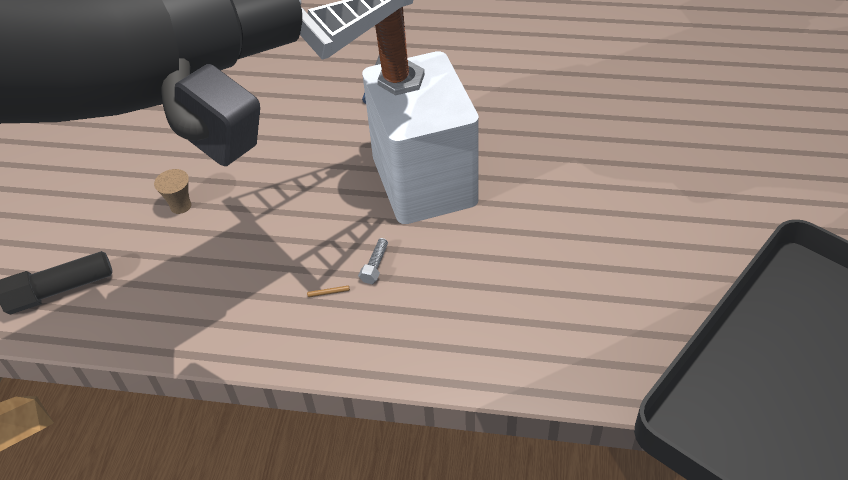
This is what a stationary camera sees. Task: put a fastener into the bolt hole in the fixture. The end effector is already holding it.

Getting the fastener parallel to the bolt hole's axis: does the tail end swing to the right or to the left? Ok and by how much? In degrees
1° right
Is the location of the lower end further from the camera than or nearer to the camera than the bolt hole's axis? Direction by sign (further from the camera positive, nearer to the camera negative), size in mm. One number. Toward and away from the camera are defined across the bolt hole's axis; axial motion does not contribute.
-2.4
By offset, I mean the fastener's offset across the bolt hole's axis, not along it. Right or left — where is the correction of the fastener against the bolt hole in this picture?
Right
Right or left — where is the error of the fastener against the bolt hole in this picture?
Left
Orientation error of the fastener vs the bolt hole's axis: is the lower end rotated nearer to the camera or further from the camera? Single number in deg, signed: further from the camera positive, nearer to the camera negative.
15
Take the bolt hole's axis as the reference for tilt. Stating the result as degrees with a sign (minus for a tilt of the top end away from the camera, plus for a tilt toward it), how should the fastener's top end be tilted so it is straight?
-15°
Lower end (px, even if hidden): x=395, y=72
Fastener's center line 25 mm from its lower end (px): x=392, y=51
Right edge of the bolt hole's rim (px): x=415, y=72
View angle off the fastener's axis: 36°
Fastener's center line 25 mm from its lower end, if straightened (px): x=393, y=44
